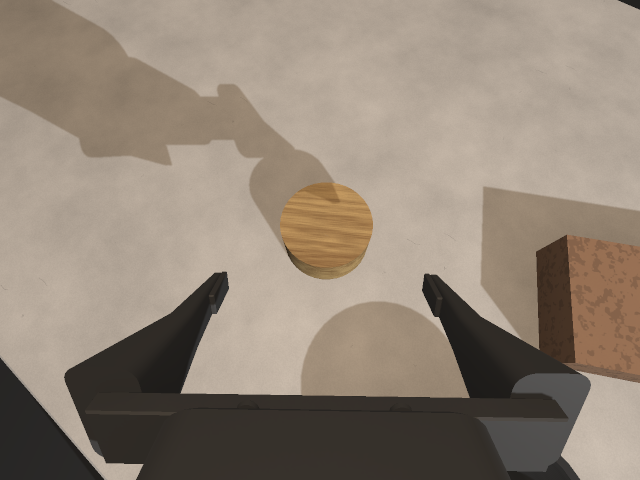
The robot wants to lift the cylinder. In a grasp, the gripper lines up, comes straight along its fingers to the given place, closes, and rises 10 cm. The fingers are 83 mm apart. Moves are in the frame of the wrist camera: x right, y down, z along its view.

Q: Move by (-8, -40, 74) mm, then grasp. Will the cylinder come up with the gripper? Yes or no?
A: Yes

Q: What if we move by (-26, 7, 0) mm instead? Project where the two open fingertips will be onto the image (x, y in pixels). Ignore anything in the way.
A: (168, 295) and (362, 298)

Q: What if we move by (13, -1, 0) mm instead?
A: (257, 277) and (452, 279)

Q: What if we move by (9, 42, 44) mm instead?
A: (265, 346) and (415, 348)

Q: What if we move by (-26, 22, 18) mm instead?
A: (184, 321) and (357, 323)
